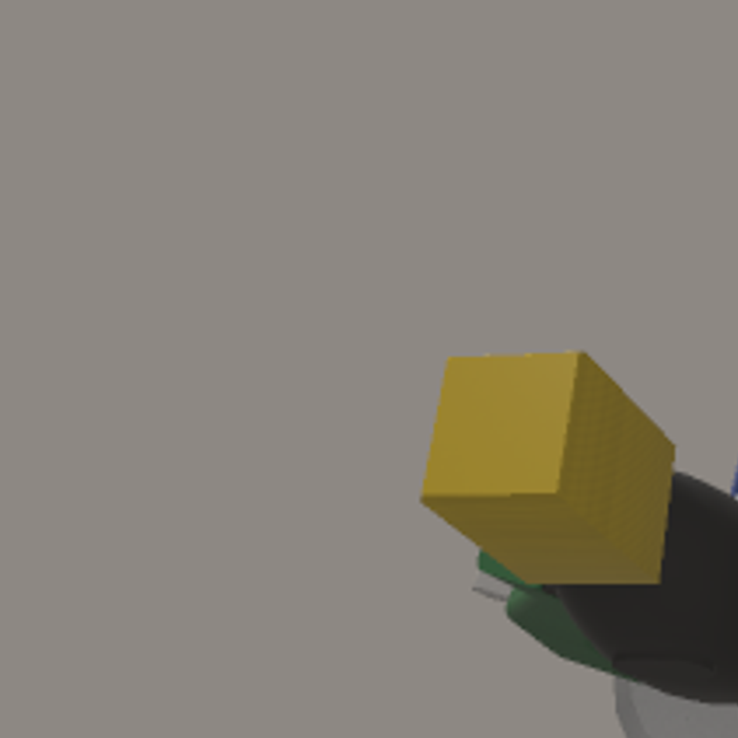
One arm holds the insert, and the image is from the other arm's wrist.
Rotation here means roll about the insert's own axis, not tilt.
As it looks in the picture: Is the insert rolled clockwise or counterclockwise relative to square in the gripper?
Counterclockwise

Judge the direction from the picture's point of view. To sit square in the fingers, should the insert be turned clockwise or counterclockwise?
Clockwise

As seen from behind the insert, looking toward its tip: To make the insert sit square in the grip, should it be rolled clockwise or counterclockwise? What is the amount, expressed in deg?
16 degrees counterclockwise

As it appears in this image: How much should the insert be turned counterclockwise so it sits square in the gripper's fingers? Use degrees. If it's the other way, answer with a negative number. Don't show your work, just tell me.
-16
